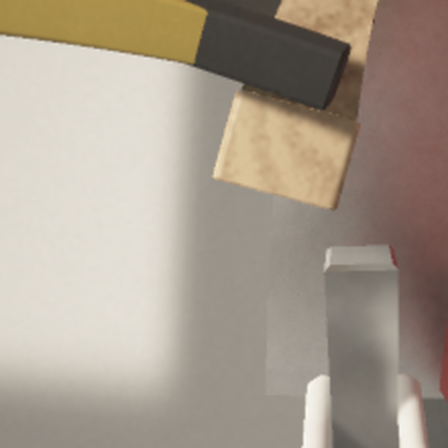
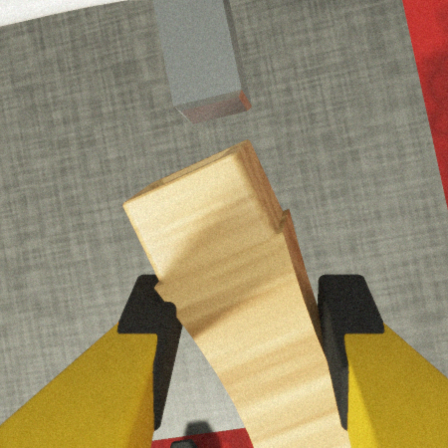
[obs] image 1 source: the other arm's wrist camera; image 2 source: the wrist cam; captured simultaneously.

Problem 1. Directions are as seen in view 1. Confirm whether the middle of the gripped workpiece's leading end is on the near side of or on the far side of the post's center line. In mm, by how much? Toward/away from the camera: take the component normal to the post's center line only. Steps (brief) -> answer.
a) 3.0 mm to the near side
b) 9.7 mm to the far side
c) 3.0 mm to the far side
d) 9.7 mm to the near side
View 1: leading end at (276, 193), post at (360, 254)
View 2: leading end at (189, 169), post at (215, 111)
Let g be the gap along the axis, d the offset away from view 1's camera, and s the offset to the right in view 1
s ≈ -12.7 mm
In view 1 it looks 9.6 mm out along the axis: 0.95 g + 0.3 d + 0.02 s = 9.6
In view 2 it looks -5.5 mm across the axis (right is positive): 0.98 d + 0.2 s = -5.5
Solving: g = 11.3 mm, d = -3.0 mm
So: a
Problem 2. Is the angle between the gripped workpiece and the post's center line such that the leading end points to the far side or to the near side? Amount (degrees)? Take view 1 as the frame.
11° to the near side
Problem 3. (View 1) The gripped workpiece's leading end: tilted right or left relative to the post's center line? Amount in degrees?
18° left
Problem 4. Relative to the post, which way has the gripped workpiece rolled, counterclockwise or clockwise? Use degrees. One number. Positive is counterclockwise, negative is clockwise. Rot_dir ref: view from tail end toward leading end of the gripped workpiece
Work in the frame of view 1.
3
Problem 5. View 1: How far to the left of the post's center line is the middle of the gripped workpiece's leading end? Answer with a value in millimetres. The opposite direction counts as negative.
12.7
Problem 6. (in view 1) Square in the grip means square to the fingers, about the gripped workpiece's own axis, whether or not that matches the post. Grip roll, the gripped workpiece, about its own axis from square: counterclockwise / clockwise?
Counterclockwise
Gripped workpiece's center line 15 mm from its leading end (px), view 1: (303, 98)
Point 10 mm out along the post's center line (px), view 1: (359, 193)
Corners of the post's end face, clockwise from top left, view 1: (331, 246), (388, 245), (392, 263), (329, 264)
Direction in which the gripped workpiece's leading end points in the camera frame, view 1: [-0.27, 0.95, 0.13]
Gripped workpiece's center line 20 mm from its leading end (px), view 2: (245, 288)
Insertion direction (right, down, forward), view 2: [-0.20, -0.96, 0.20]
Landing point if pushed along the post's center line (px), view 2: (175, 97)
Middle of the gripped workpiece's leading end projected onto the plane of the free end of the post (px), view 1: (280, 264)
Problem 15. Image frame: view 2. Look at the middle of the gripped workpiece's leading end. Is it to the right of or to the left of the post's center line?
Left
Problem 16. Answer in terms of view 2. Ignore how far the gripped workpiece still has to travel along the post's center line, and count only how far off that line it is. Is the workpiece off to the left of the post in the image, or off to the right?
It's off to the left.
